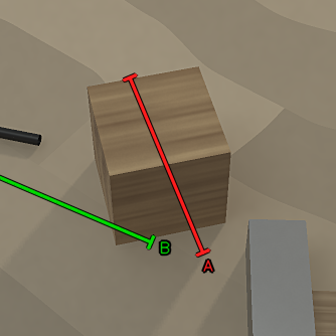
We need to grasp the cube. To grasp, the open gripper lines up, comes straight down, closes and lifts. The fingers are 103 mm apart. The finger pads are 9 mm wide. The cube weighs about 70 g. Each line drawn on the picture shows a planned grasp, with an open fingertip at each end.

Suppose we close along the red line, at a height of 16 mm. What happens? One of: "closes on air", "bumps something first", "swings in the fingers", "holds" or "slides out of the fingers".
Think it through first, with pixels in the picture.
Open fingertips: (129, 77) and (202, 252)
Way in: clear.
The fingers overlap it by 33 mm from their tips.
Width at the pads: 49 mm
Once gripped, the pads press on it head-on.
Weight: about 70 g
Center of mass: (157, 155), 4 mm horizontally from the middle of where it's gripped
The pads can hold that.
Answer: holds
